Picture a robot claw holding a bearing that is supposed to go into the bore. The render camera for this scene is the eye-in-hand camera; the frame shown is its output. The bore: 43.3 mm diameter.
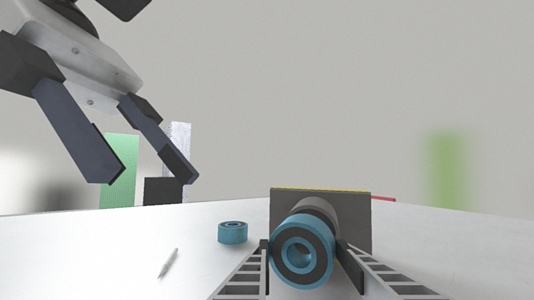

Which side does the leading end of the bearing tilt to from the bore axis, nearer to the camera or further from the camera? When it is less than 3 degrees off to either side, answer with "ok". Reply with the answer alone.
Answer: Nearer
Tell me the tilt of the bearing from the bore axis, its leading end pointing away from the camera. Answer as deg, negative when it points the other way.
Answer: -5
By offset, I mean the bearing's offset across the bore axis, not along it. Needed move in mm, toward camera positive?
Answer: -2 mm
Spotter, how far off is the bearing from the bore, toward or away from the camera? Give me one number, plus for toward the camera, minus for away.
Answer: +2 mm
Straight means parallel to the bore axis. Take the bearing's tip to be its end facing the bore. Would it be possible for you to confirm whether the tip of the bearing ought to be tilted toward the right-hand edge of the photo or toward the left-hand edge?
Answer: It ought to be tilted toward the left-hand edge.
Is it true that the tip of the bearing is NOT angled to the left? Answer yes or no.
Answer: yes
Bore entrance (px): (309, 234)
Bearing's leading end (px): (304, 243)
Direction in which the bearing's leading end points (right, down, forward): [0.36, 0.02, 0.93]
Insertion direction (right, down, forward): [0.27, 0.08, 0.96]
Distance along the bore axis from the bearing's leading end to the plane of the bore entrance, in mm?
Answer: Hard to tell at this size: probably 22 to 44 mm. A closer look would help.
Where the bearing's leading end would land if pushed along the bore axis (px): (308, 231)
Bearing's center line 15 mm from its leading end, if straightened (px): (302, 250)
